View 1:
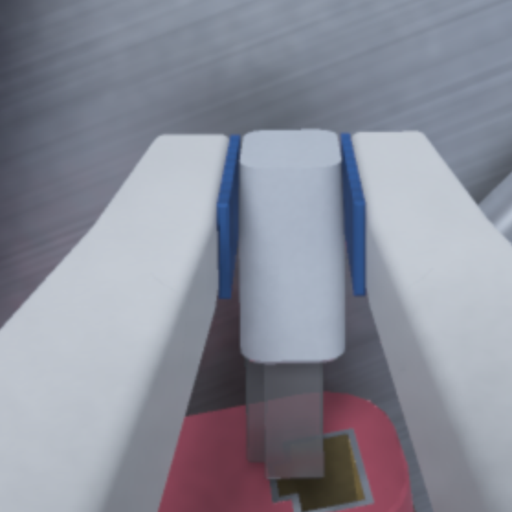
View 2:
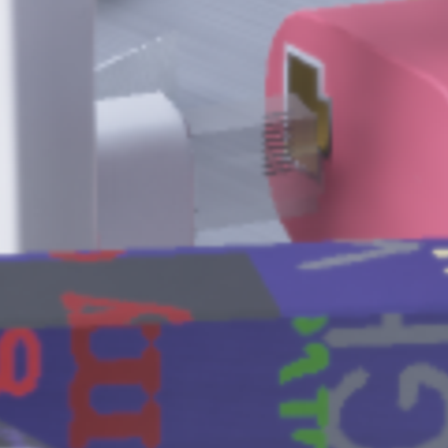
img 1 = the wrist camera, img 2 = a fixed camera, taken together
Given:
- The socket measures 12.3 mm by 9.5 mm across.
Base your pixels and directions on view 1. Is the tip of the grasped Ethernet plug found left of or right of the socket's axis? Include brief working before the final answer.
Leading end at (294, 451), socket at (325, 471)
Gap along the axis ≈ 1.0 mm
Pushed straight in, it lands at (295, 458)
Its miss has a component of 28.1 px left
Scale that way ≈ 8.5 px/mm
Offset = 28.1 / 8.5 = 3.3 mm
Answer: left

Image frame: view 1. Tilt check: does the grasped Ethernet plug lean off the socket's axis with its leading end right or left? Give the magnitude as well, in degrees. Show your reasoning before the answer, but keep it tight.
Leading end at (294, 451)
30 mm back along its center line: (291, 209)
If it were straight, that would be at (257, 220)
The difference has a component of 34.7 px right
At about 8.82 px/mm, that's 34.7 / 8.82 = 3.9 mm
Its rear end leans asin(3.9 / 30) = 7° that way, so its leading end points left
Answer: left, 7 degrees

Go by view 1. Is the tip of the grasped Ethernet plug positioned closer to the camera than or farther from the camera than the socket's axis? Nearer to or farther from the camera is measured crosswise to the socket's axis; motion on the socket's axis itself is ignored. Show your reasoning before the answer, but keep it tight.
View 1: leading end at (294, 451), socket at (325, 471)
View 2: leading end at (307, 152), socket at (302, 113)
Let g be the gap along the axis, d the offset away from view 1's camera, and s the offset to the right in view 1
s ≈ -3.3 mm
In view 1 it looks 2.8 mm out along the axis: 0.8 g + 0.6 d + 0.01 s = 2.8
In view 2 it looks 4.4 mm across the axis (down is positive): 0.93 d - 0.37 s = 4.4
Solving: g = 1.0 mm, d = 3.4 mm
Answer: farther

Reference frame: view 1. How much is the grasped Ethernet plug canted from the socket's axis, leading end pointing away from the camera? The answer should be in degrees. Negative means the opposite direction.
-4

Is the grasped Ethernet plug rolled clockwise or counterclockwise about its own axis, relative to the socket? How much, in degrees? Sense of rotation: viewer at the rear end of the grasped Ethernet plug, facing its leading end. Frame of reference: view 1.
clockwise, 6 degrees

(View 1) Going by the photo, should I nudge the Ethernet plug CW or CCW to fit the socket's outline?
Nudge it 6° CCW.

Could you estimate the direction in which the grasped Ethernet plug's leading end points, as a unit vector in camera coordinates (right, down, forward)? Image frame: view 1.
[0.01, 0.99, 0.15]

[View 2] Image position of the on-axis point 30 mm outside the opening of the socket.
(54, 143)

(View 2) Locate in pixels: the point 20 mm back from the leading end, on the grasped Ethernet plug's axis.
(134, 178)

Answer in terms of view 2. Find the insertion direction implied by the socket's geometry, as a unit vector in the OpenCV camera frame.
[0.94, -0.07, 0.34]

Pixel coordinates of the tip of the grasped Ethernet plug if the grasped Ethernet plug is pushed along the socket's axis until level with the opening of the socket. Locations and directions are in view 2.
(316, 151)

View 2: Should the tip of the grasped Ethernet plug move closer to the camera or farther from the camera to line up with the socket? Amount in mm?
farther, 1.8 mm

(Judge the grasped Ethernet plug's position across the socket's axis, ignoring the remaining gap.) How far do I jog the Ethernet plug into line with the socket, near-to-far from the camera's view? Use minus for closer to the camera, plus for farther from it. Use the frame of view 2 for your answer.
+1.8 mm
